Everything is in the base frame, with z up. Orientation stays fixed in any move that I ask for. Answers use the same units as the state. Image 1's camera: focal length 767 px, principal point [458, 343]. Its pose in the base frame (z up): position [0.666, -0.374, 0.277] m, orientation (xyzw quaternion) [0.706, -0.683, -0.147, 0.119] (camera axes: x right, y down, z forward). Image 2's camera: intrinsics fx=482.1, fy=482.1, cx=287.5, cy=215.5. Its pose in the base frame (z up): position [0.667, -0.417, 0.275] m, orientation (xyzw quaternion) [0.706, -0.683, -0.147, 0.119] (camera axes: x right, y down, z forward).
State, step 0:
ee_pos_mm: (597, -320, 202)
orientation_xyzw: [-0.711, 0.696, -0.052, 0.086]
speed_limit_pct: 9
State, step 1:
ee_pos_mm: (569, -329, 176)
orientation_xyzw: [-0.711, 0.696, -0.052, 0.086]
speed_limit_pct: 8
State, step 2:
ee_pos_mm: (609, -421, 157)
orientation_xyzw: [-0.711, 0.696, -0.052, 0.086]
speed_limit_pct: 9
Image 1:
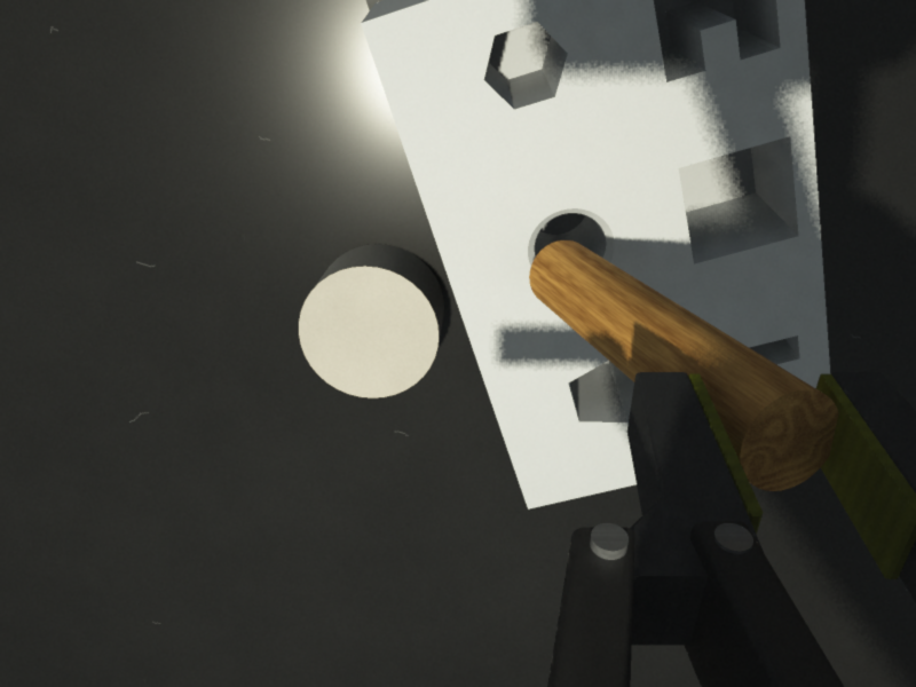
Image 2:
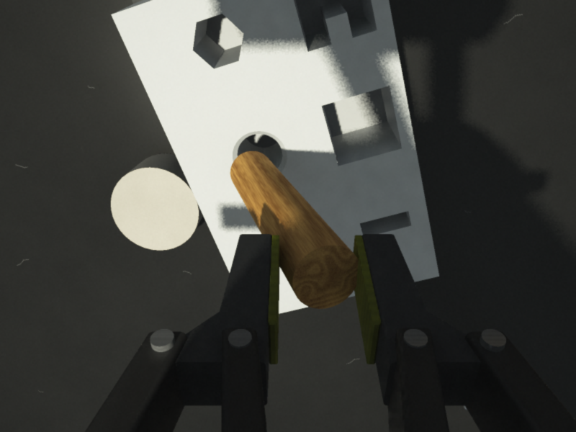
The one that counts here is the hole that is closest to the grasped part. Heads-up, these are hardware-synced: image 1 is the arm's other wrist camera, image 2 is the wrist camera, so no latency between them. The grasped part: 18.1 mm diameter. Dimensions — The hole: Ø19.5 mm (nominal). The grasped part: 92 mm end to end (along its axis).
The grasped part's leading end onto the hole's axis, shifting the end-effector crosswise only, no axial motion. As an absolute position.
(613, -424, 157)
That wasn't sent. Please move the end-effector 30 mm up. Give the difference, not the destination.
(0, 0, 30)
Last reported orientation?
[-0.711, 0.696, -0.052, 0.086]
